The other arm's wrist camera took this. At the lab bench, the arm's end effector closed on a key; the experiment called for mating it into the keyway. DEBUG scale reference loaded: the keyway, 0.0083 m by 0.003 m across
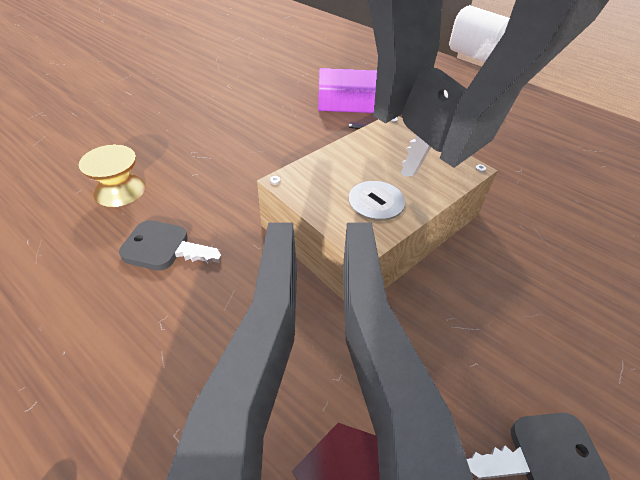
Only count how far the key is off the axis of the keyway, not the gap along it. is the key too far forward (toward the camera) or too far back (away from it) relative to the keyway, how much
too far back, 11.9 mm
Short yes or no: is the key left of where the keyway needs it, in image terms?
No
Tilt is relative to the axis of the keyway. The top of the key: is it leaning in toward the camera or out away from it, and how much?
In toward the camera, 3 degrees
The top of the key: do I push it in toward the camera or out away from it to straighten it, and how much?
Out away from the camera, 3 degrees
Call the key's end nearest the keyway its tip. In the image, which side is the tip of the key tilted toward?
Left
